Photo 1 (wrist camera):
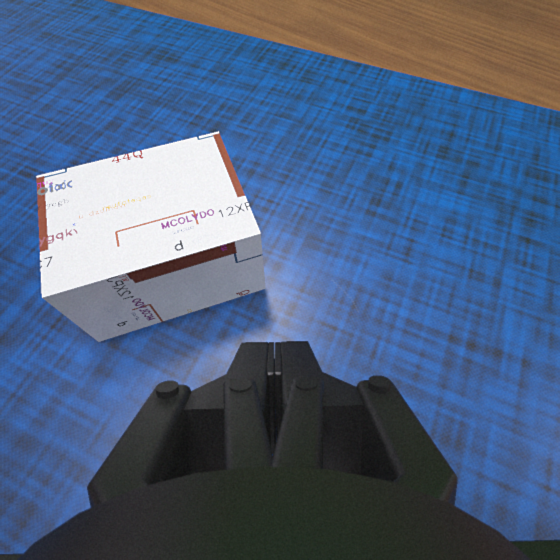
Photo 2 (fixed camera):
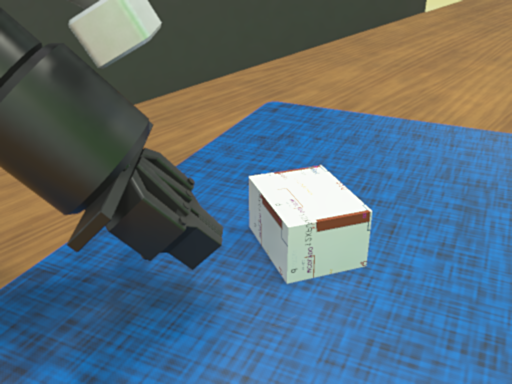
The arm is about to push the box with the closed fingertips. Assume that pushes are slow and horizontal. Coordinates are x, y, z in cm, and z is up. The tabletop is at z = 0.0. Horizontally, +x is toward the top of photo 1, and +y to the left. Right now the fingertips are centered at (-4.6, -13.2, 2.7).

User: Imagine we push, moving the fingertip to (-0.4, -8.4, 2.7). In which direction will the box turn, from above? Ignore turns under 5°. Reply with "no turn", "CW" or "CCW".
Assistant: CW

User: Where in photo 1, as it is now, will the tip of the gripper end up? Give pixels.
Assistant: (137, 256)
